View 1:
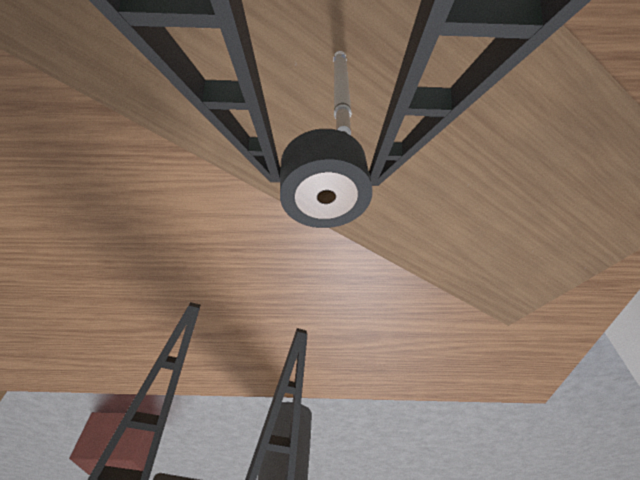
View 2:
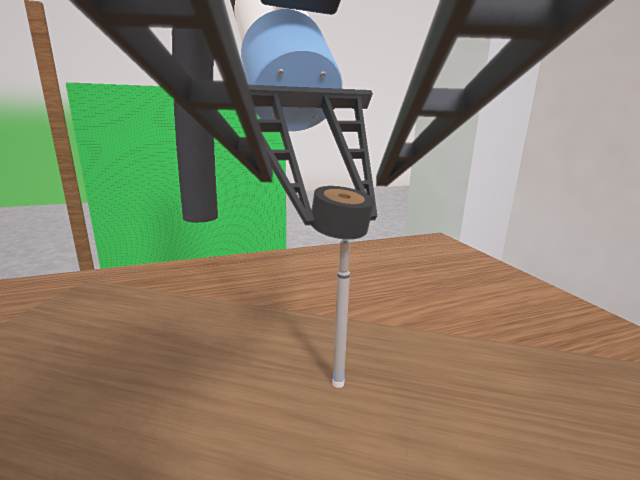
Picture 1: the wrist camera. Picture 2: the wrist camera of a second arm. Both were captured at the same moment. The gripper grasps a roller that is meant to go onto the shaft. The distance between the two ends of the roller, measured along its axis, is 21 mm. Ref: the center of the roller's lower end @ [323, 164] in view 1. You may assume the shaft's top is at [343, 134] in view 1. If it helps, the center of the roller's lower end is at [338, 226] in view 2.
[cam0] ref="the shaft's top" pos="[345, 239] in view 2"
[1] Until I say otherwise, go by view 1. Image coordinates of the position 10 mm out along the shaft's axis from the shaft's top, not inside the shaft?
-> [344, 145]

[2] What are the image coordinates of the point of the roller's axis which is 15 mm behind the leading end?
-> [325, 187]

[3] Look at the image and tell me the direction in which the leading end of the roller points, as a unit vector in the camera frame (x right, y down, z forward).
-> [-0.05, -0.76, 0.64]

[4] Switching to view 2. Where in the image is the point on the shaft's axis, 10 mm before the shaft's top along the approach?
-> [345, 225]

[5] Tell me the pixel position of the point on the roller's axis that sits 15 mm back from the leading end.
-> [342, 205]

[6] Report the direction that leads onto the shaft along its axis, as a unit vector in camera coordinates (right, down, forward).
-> [-0.02, 0.94, 0.33]

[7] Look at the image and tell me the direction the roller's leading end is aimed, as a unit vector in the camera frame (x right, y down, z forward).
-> [-0.15, 0.89, 0.43]

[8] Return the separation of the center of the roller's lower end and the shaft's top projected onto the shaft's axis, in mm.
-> 12.6

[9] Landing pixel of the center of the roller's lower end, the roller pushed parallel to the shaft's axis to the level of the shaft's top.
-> [337, 245]

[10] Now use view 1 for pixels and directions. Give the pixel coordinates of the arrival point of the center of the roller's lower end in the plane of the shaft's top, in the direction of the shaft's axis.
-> [323, 150]

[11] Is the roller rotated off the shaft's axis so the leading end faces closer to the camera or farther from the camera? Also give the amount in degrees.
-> 9° closer

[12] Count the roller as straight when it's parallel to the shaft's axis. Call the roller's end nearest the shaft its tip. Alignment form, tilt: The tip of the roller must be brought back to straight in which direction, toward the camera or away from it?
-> The tip must be brought back 9° away from the camera.

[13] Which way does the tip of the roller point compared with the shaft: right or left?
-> Left

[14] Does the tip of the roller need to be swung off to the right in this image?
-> Yes.

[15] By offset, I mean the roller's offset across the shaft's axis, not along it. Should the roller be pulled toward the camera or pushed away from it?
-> pulled

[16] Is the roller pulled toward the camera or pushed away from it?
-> pushed

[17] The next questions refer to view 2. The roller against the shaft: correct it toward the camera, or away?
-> away

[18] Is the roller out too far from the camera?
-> No
